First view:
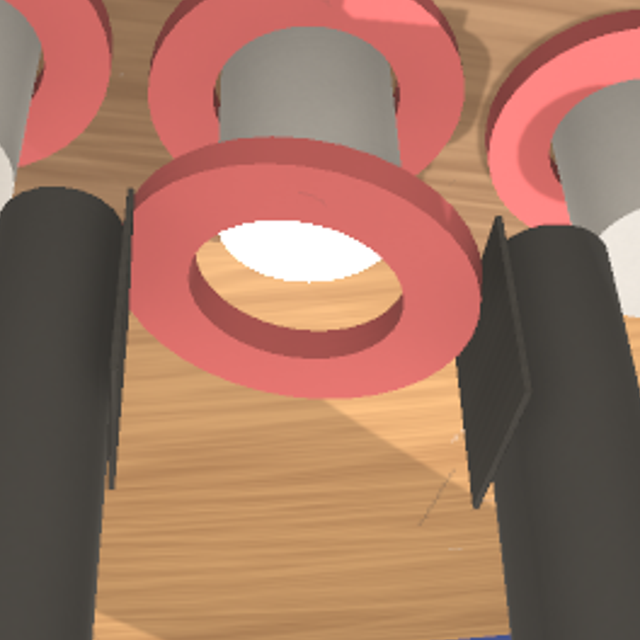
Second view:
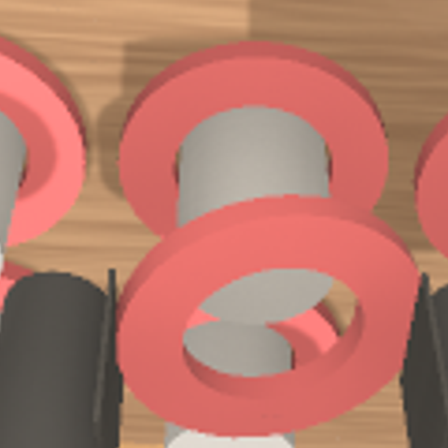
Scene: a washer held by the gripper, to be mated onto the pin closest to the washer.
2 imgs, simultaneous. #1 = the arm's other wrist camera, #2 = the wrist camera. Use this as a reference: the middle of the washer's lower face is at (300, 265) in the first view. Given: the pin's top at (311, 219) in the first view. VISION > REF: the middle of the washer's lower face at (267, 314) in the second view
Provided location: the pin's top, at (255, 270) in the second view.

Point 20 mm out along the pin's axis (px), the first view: (316, 358)
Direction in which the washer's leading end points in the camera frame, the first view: [0.17, -0.74, 0.65]
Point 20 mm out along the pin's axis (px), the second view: (258, 387)
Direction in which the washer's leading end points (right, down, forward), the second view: [-0.15, -0.67, 0.72]
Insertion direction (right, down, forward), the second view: [0.00, -0.72, 0.69]
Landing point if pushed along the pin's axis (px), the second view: (266, 273)
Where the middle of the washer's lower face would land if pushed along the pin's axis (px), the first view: (299, 215)
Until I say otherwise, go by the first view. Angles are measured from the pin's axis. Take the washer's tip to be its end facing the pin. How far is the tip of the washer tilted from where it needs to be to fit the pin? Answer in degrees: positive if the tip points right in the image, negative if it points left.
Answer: +9°
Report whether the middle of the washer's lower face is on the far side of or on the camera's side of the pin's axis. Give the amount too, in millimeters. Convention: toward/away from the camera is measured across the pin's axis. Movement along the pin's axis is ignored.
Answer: Camera's side, 1 mm
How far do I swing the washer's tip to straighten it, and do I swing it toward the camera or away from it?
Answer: 2°, away from the camera
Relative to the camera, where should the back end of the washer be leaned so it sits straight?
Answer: Toward the camera
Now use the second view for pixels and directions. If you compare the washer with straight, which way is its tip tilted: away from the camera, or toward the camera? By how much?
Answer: Away from the camera, 3 degrees
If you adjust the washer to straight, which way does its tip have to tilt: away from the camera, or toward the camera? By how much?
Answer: Toward the camera, 3 degrees
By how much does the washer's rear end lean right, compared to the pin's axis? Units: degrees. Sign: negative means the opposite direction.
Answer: 9
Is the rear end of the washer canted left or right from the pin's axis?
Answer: Right
